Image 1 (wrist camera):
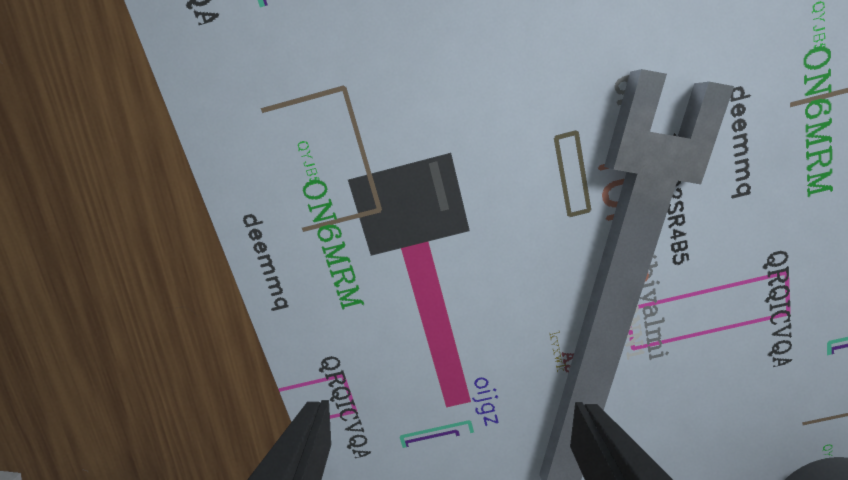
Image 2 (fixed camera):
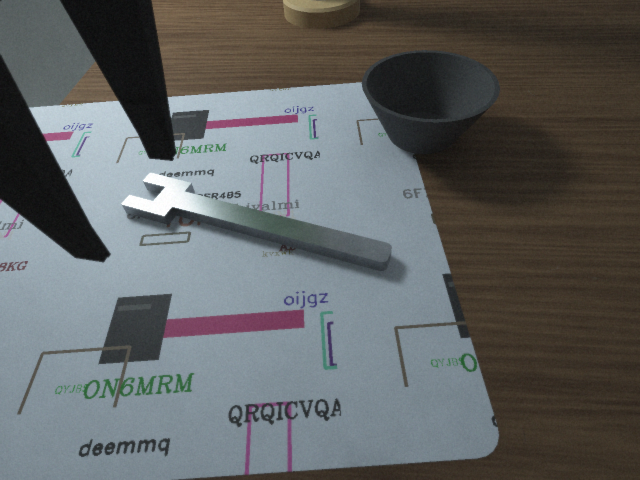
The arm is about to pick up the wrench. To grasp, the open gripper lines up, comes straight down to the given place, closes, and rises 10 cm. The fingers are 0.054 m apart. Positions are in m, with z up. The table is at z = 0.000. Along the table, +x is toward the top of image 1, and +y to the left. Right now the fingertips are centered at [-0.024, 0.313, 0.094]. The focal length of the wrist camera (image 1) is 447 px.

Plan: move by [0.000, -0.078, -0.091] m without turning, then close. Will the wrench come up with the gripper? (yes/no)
yes

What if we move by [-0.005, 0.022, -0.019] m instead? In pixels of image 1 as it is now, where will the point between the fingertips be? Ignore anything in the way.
[365, 392]

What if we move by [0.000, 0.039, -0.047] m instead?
[321, 326]

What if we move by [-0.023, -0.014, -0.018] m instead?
[496, 451]

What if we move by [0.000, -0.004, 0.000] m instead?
[469, 422]

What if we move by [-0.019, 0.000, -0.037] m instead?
[443, 397]

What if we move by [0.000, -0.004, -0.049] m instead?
[455, 323]

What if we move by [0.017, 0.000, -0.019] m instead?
[446, 316]
